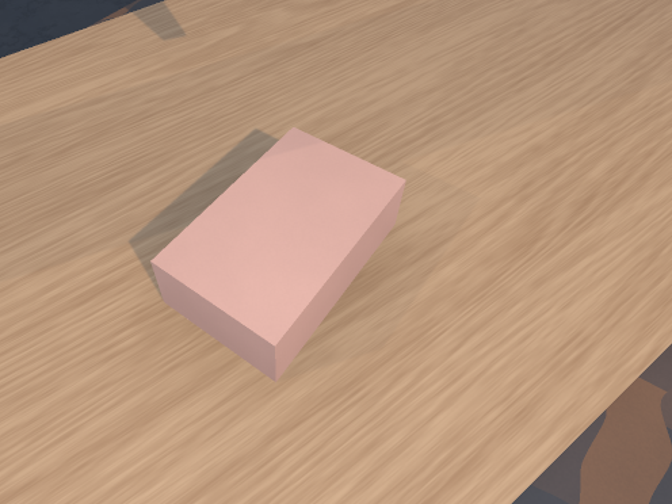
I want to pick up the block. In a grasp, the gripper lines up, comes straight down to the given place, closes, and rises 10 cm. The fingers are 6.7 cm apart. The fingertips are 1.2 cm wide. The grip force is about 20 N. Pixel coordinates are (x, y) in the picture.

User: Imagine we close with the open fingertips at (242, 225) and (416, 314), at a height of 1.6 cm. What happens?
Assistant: A finger hits the block on the way in.
